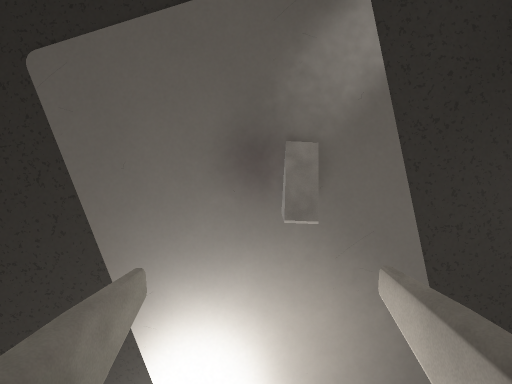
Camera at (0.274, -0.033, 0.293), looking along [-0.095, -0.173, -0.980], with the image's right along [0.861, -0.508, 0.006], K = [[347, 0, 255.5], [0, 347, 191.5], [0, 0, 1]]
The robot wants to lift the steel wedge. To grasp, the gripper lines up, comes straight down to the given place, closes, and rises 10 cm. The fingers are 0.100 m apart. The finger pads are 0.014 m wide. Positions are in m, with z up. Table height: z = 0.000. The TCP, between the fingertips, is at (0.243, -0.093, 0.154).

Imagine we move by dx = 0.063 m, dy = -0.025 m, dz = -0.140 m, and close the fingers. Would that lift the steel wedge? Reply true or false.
true

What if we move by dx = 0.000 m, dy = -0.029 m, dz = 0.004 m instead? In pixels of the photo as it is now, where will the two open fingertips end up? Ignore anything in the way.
(181, 339) and (411, 336)

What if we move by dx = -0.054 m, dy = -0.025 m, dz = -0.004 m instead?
(83, 375) and (297, 372)
